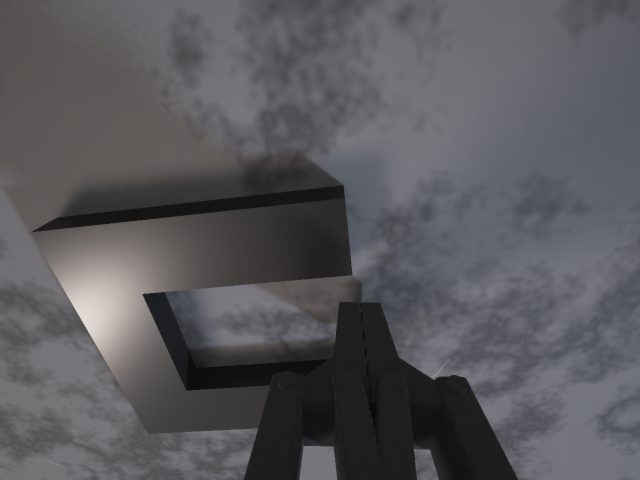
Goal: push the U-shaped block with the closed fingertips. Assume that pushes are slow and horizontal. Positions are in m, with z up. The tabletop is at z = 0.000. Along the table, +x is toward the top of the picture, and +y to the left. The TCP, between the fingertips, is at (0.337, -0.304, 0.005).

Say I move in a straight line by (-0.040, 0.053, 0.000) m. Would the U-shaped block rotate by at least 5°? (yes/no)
yes

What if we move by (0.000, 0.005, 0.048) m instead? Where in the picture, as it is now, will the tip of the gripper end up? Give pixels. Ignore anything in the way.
(349, 472)

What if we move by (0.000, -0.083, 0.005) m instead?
(619, 340)
